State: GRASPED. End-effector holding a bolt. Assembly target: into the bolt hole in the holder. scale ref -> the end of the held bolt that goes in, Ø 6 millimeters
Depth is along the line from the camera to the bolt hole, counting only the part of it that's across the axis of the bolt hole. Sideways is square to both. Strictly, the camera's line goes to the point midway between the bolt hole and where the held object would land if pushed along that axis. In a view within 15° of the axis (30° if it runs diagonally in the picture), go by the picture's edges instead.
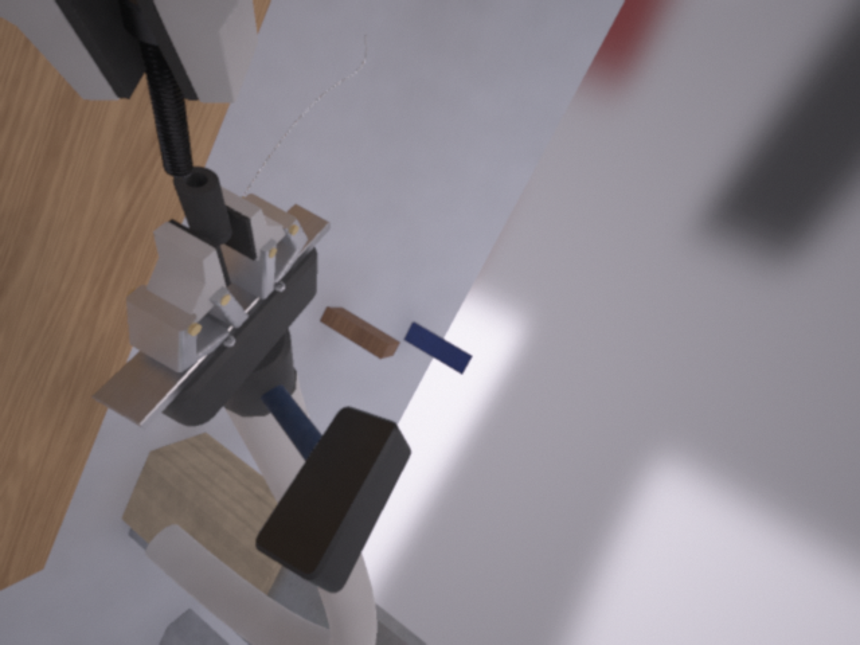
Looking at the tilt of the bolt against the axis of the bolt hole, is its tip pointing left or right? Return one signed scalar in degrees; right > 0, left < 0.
-7
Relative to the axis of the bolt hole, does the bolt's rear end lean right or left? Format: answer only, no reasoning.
Right
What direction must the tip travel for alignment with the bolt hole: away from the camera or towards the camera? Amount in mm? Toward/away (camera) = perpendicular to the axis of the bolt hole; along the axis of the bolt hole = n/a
Away, 29 mm
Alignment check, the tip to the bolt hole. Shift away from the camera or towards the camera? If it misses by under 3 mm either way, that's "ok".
Away
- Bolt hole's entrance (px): [196, 179]
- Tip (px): [179, 169]
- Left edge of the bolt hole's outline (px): [184, 181]
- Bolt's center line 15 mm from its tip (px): [168, 106]
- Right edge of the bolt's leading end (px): [193, 169]
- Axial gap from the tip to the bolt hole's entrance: 30 mm
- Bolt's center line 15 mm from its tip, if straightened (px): [157, 107]
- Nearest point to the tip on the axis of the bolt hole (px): [167, 86]
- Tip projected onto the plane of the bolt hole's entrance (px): [207, 254]
